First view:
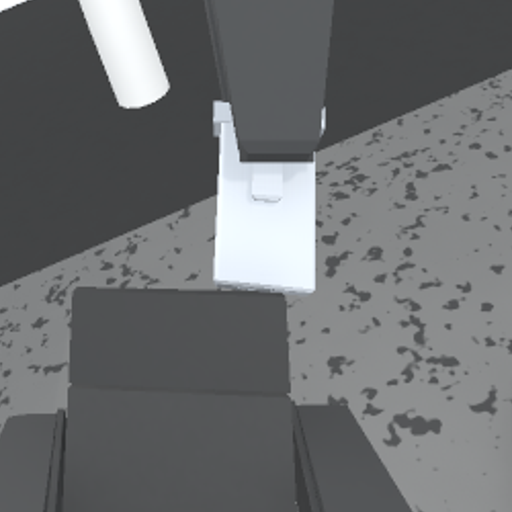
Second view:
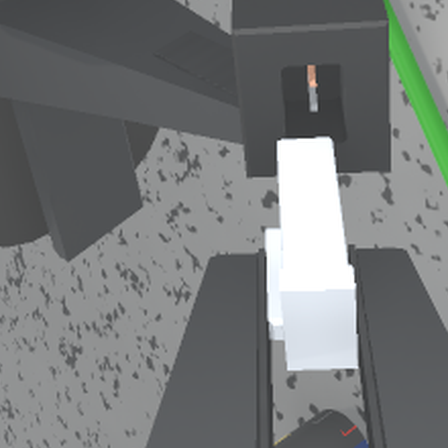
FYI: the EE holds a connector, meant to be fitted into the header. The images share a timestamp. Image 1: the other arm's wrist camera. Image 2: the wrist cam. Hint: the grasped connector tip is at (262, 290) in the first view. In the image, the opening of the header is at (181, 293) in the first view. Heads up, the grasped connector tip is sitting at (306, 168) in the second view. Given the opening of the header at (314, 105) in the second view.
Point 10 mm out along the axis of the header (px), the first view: (181, 187)
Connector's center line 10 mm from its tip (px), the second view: (313, 256)
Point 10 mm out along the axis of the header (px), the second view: (322, 182)
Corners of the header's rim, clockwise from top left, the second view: (279, 66), (344, 63), (347, 143), (285, 146)
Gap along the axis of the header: 0.5 mm
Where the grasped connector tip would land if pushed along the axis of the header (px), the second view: (305, 165)
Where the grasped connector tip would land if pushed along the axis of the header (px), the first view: (262, 295)

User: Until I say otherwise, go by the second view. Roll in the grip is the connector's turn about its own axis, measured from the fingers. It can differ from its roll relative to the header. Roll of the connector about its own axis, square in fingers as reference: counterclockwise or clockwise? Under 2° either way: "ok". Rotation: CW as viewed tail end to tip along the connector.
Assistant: ok

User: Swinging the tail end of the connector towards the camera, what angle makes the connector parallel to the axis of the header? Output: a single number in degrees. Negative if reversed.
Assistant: 4.0

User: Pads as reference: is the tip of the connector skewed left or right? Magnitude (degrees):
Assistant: 0.3° left

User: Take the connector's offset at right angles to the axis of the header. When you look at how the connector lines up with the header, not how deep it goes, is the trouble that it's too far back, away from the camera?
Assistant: Yes

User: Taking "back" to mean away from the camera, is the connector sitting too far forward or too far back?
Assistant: too far back

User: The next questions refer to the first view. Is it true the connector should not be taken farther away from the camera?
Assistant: No

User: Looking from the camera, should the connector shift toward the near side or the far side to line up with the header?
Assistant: Far side
